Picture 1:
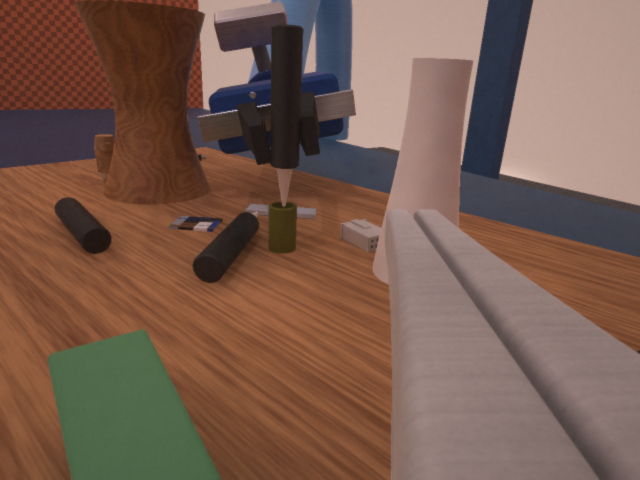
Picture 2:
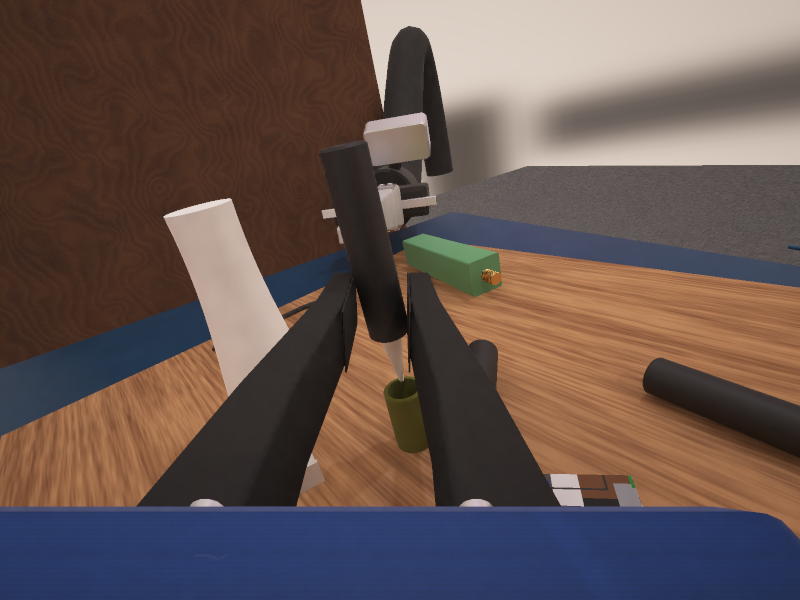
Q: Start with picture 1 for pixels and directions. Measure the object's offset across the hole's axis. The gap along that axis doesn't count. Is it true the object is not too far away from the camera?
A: Yes
